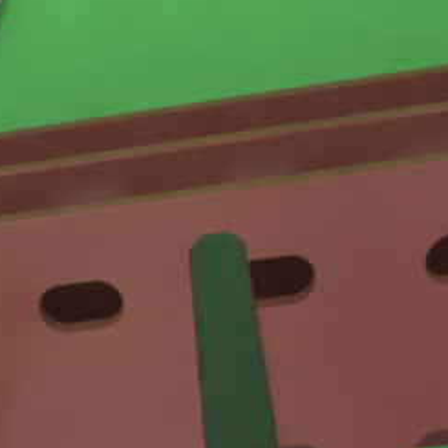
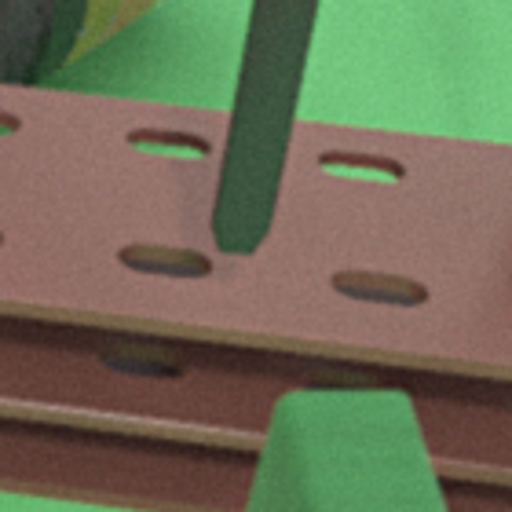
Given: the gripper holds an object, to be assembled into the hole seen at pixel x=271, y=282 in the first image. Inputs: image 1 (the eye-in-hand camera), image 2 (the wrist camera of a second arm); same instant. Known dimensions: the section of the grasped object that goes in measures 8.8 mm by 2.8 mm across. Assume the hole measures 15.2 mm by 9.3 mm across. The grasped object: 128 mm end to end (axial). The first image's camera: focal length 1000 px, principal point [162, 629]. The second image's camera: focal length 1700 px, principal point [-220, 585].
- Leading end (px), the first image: [215, 238]
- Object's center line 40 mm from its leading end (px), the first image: [233, 386]
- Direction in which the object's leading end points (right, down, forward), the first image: [-0.02, -0.73, 0.68]
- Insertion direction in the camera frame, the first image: [0.02, -0.75, 0.66]
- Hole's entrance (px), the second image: [165, 260]
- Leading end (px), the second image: [235, 251]
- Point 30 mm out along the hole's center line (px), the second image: [203, 84]
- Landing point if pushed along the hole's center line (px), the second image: [218, 320]
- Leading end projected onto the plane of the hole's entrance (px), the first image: [213, 201]
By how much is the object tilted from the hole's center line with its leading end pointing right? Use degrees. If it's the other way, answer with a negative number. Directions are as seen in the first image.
-2
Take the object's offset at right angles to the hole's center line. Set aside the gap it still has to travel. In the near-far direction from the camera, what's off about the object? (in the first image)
It's too near the camera.
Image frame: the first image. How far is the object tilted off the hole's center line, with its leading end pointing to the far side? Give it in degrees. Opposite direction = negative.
+1
